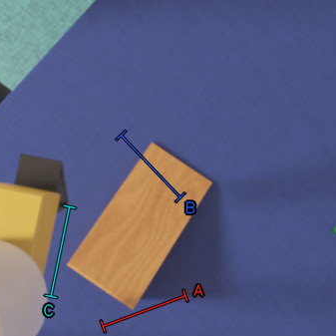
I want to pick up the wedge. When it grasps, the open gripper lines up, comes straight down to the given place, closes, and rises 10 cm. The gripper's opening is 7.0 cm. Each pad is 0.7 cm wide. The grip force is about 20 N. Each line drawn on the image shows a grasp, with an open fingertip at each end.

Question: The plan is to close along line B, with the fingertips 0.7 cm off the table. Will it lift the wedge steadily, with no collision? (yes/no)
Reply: no
